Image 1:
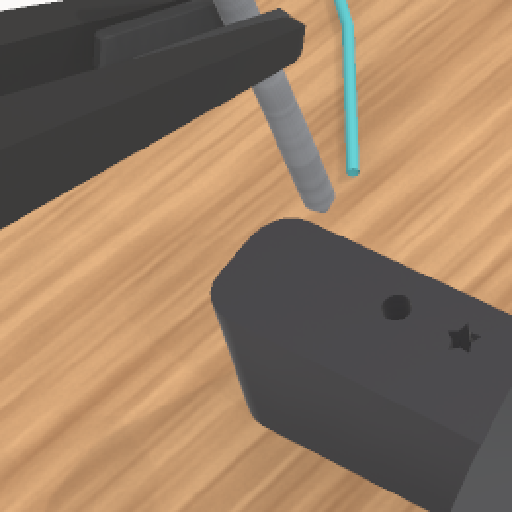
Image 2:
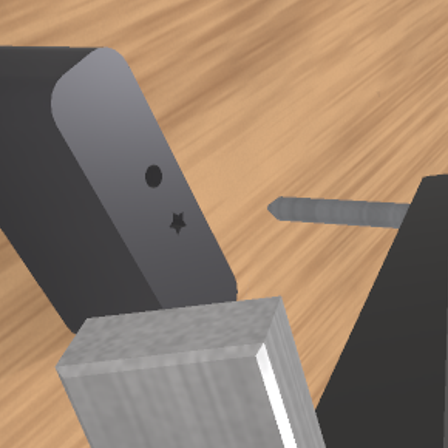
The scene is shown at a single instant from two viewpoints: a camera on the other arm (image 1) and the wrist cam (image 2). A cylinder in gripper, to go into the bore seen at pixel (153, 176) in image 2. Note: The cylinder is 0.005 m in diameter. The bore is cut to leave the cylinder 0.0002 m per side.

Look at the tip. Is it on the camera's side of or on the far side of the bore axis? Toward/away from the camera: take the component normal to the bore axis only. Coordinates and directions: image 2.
camera's side
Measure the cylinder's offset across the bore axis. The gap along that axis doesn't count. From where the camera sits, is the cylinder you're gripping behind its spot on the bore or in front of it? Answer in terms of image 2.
In front
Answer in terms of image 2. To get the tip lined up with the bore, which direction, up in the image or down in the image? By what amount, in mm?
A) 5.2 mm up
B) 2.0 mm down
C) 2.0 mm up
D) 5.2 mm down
A
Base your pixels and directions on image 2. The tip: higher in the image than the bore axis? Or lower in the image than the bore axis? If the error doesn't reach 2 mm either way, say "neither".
lower
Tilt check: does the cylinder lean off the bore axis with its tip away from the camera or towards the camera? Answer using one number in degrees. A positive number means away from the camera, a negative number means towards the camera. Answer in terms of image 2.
6
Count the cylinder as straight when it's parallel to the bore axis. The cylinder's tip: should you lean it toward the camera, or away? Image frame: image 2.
toward
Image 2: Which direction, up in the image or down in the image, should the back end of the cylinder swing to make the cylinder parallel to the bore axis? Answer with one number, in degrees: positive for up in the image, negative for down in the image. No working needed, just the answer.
-1
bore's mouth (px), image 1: [396, 307]
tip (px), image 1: [324, 209]
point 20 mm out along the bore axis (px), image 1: [381, 236]
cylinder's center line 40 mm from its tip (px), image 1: [248, 34]
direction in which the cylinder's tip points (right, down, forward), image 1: [0.11, 0.65, 0.76]
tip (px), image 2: [269, 207]
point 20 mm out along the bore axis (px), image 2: [227, 180]
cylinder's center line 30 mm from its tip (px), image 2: [389, 215]
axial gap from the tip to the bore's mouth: 37.1 mm
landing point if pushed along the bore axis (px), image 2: [126, 197]
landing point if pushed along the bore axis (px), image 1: [358, 345]
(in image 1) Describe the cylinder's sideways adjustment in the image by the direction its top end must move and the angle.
Right, 6°
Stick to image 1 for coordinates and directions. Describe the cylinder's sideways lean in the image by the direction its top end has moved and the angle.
Left, 6°
